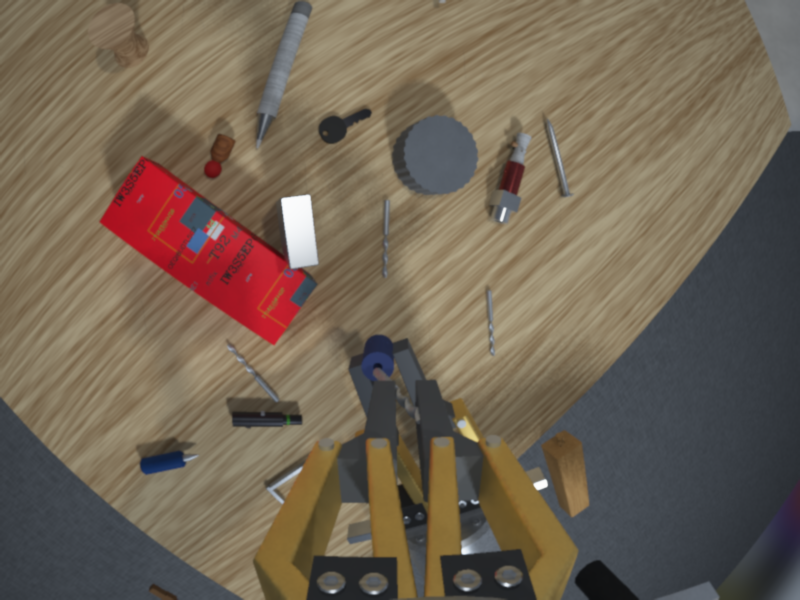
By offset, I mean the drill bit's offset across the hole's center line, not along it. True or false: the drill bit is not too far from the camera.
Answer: True

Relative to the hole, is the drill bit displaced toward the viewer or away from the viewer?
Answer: Toward the viewer

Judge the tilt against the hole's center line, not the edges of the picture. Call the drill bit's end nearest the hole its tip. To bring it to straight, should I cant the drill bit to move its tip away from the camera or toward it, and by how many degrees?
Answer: Tip toward the camera, 10°

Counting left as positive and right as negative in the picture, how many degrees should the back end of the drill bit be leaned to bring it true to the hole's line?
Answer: 16°
